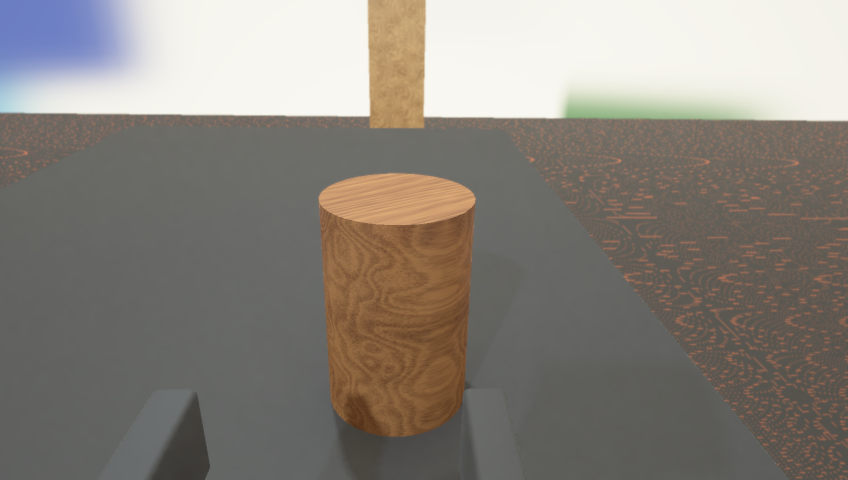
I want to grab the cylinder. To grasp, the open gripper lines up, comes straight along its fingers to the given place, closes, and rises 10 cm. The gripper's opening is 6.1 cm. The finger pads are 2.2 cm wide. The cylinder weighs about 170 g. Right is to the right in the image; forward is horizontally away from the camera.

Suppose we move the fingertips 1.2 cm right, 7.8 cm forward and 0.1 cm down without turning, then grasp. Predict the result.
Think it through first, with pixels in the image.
Open fingertips: (314, 280) and (479, 281)
Their height above the table: 7.0 cm
Way in: clear.
The fingers overlap it by 0.4 cm from their tips.
They meet a corner or a slope.
That's too steep for friction to hold.
Answer: It slips out as the fingers close.

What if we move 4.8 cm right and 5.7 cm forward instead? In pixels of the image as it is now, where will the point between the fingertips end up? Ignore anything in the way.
(504, 310)

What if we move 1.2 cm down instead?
(335, 467)

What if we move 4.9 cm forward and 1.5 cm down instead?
(357, 360)

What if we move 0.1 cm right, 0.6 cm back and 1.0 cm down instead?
(335, 478)
